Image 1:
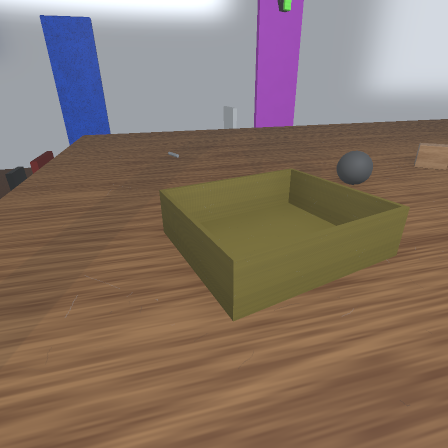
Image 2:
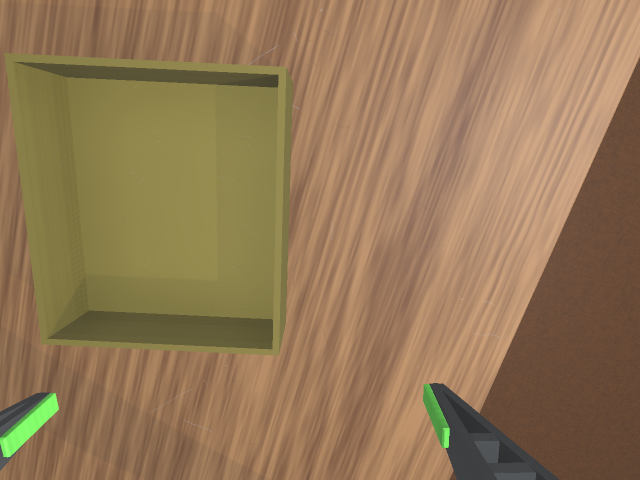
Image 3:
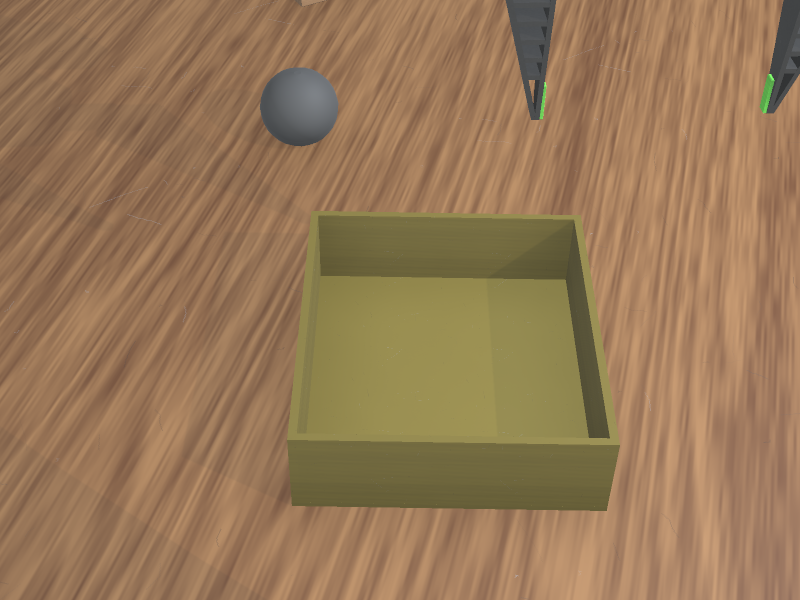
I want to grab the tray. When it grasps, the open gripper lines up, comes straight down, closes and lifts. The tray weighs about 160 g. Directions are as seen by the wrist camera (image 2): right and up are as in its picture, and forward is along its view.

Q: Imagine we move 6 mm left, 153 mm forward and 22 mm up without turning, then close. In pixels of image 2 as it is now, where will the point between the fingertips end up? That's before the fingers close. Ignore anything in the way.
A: (279, 266)

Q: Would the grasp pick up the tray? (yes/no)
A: yes

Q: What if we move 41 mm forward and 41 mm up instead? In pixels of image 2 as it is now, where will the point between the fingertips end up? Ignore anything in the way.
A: (263, 232)

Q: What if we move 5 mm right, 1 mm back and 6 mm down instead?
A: (257, 421)

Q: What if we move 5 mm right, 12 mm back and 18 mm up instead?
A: (251, 334)
